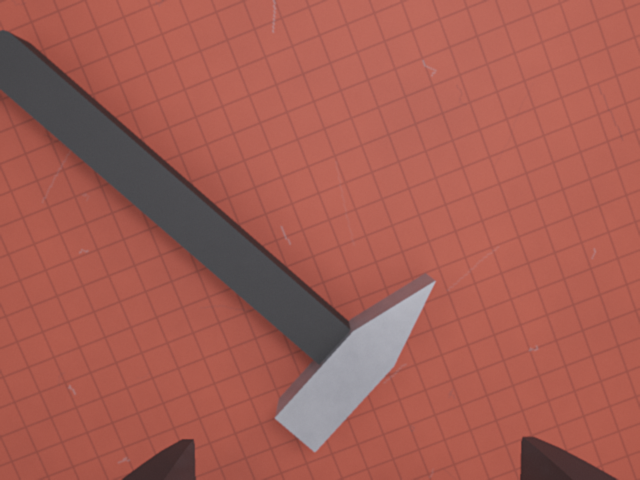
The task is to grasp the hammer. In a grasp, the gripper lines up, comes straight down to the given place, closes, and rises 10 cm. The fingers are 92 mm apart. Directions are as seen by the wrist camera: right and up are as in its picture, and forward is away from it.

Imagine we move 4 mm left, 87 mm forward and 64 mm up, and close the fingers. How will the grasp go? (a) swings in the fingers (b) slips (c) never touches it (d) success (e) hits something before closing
e
